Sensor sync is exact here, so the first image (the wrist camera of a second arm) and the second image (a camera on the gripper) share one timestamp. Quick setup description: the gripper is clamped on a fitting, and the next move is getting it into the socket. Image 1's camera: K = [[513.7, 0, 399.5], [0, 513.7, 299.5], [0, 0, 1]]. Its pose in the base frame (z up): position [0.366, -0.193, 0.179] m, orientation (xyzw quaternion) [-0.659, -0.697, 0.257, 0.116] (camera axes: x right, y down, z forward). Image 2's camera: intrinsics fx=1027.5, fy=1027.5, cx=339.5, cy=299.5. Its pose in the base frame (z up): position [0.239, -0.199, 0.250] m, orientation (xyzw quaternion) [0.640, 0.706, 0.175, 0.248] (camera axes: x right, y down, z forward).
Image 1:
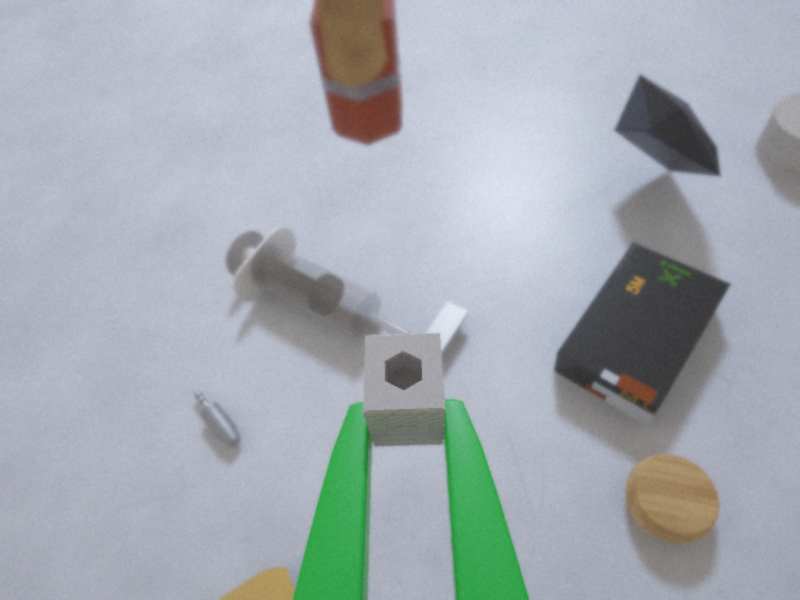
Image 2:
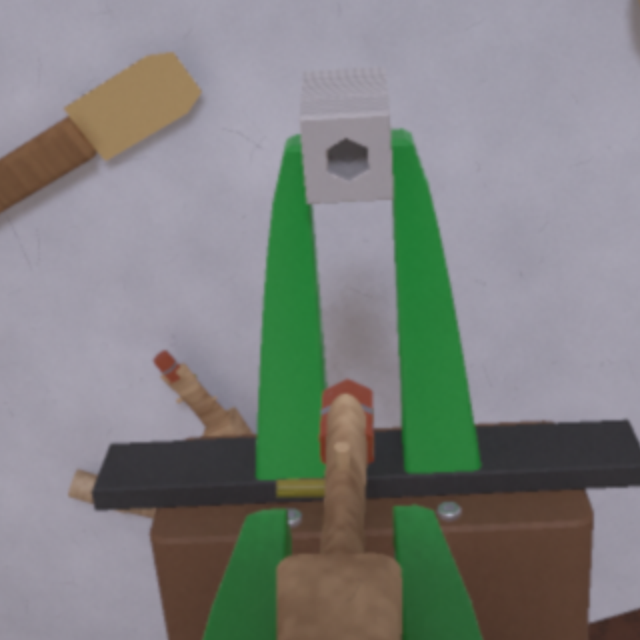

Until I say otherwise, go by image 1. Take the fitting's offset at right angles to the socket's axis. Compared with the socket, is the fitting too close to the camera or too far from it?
Too close

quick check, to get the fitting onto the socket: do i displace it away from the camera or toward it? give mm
away from the camera, 4 mm

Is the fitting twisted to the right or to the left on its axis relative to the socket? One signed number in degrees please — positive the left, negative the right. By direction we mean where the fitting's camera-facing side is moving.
1

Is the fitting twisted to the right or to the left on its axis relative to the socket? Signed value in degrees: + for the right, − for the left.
-1

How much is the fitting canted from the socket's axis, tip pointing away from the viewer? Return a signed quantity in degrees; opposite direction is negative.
-3

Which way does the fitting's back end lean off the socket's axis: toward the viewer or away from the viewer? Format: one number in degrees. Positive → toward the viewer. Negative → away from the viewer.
-3

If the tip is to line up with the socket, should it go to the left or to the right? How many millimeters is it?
right, 1 mm

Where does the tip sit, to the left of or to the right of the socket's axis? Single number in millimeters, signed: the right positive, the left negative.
-1
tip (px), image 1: (369, 124)
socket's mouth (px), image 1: (403, 370)
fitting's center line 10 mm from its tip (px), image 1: (353, 16)
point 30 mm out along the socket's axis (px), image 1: (394, 289)
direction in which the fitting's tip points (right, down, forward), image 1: [0.08, 0.58, 0.81]
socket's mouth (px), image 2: (347, 160)
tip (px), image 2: (348, 398)
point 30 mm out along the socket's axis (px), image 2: (347, 243)
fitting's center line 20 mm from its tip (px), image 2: (344, 500)
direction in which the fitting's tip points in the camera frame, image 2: [0.03, -0.50, 0.87]
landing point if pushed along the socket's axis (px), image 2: (347, 178)
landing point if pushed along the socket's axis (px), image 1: (402, 387)

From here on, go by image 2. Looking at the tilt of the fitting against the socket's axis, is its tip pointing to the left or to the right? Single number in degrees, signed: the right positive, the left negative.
1
